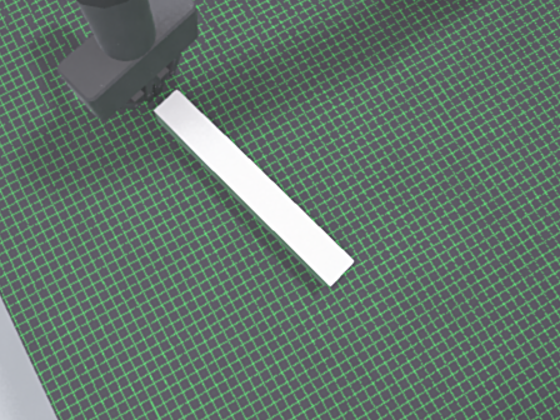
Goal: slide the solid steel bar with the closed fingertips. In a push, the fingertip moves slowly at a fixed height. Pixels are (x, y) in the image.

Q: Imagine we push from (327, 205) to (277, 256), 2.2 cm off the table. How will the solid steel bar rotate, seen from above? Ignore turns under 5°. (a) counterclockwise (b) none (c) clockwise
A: c
